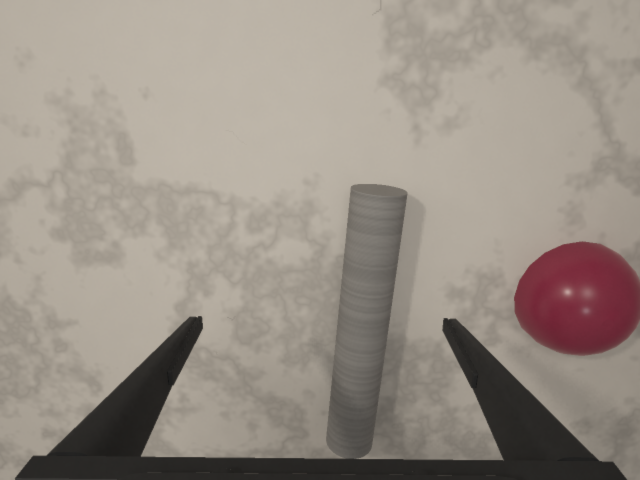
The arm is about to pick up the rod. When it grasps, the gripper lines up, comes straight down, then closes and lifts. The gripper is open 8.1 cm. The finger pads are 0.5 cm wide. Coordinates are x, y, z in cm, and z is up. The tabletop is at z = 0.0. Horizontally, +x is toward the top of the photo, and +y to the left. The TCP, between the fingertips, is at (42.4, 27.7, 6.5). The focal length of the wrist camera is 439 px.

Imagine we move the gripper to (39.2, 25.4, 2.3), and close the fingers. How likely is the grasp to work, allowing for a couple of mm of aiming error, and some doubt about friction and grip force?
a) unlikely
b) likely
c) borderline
a
